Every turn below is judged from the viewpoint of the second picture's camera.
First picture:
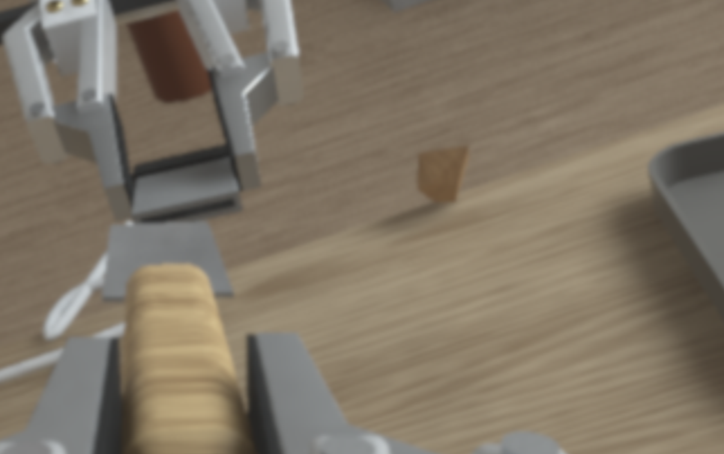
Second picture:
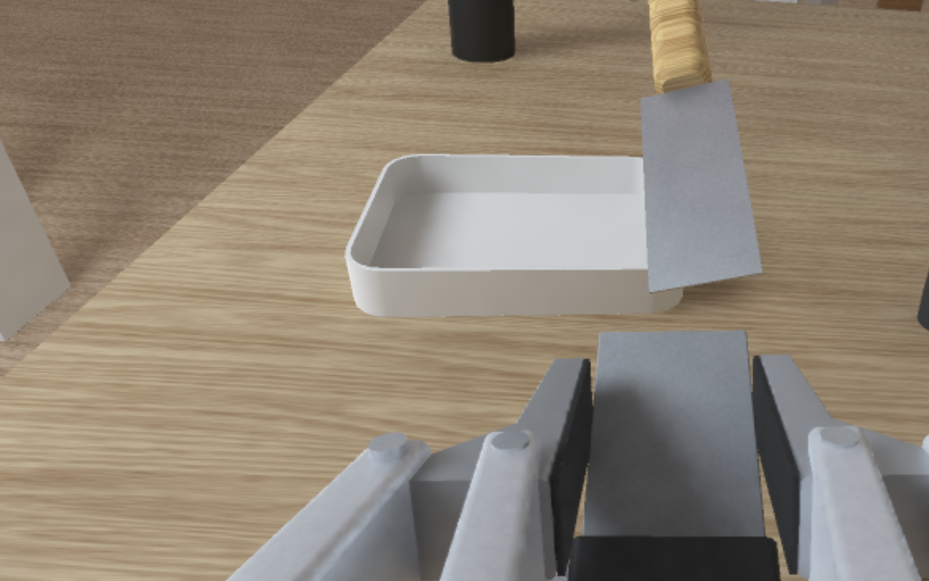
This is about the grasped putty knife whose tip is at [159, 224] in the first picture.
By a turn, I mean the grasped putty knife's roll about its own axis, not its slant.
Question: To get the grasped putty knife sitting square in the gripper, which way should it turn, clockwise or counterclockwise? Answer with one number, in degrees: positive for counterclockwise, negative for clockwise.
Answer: 0
